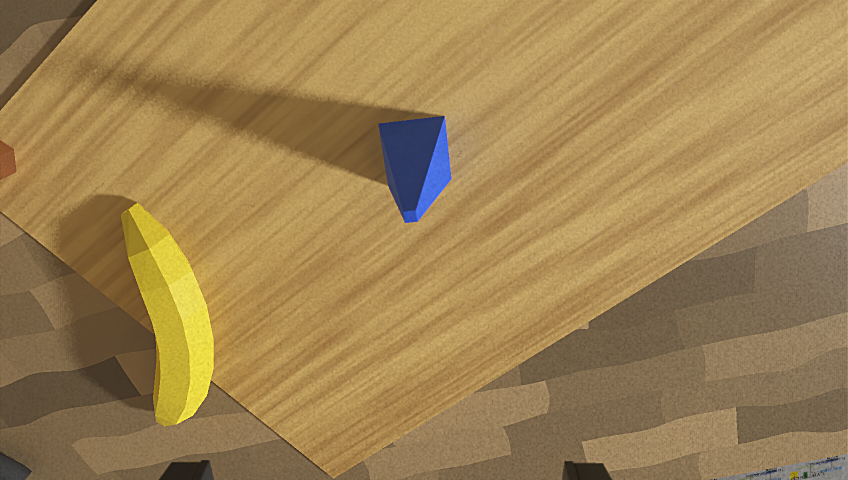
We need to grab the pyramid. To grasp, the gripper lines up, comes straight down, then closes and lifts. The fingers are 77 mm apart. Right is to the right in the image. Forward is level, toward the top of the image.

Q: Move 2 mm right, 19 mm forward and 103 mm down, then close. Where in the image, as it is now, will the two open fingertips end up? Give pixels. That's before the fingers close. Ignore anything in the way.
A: (307, 211) and (516, 210)

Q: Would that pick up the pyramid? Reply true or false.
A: true

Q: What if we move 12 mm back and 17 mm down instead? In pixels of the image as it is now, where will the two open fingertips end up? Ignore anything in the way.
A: (243, 454) and (543, 455)
